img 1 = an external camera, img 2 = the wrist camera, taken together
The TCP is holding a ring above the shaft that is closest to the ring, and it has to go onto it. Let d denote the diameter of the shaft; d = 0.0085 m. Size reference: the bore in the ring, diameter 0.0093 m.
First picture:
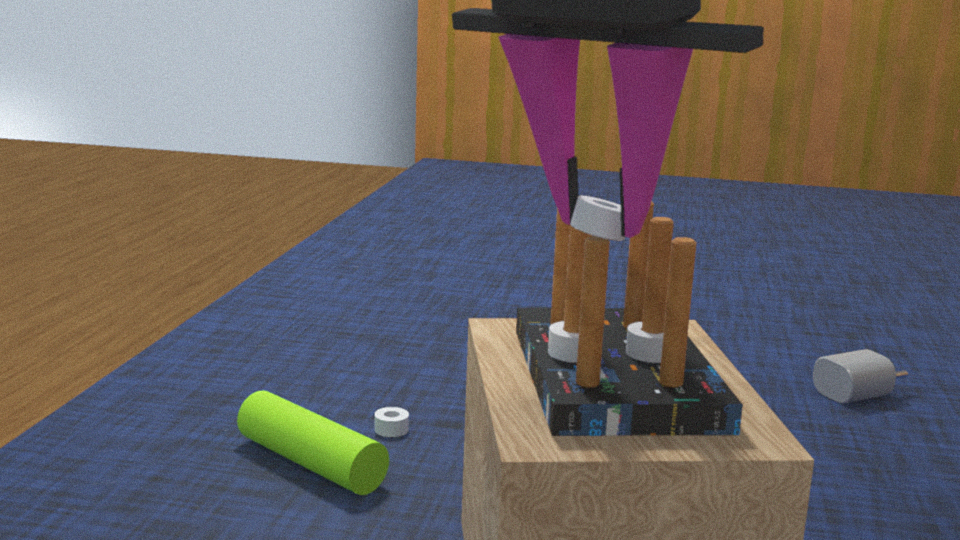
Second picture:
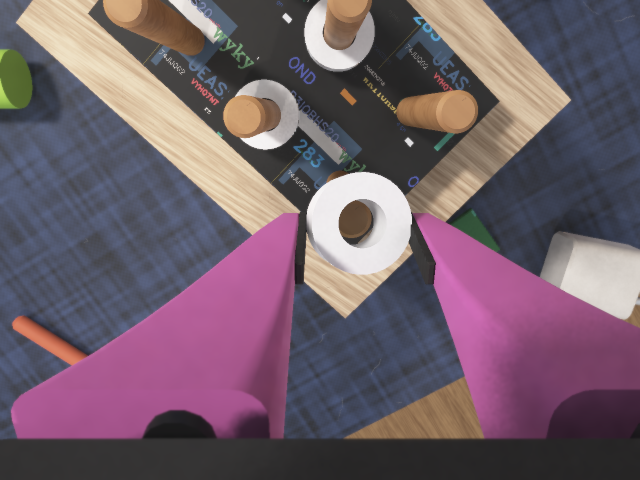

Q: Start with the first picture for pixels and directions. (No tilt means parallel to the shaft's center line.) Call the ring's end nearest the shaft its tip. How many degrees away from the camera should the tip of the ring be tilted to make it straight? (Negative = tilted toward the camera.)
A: 4°
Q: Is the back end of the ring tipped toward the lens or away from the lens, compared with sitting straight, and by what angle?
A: Away from the lens, 4°
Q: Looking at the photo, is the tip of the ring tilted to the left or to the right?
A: To the left.
